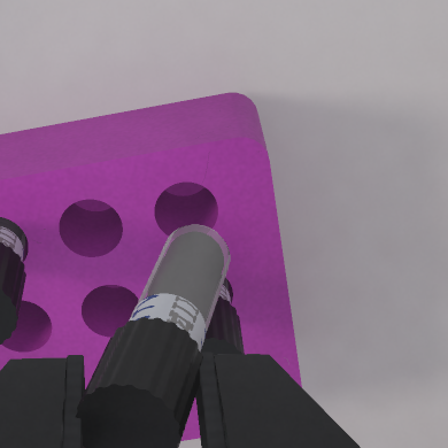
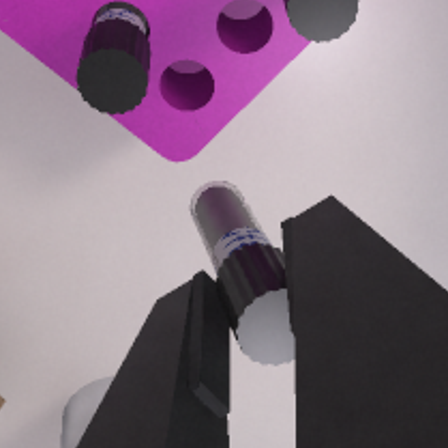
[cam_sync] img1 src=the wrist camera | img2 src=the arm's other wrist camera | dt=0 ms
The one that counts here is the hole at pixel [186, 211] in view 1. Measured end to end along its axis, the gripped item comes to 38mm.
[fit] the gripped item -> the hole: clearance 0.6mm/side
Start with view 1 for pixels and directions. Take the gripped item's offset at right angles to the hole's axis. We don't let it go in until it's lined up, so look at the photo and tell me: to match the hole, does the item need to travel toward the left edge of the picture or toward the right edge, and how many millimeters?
Toward the left edge, 1.2 mm
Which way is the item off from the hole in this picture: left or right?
right
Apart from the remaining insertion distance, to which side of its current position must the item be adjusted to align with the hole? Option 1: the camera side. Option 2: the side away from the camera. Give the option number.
2
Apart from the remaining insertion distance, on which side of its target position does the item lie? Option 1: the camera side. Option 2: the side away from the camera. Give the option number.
1
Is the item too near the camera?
Yes
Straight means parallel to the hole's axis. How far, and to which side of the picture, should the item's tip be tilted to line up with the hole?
13° to the left
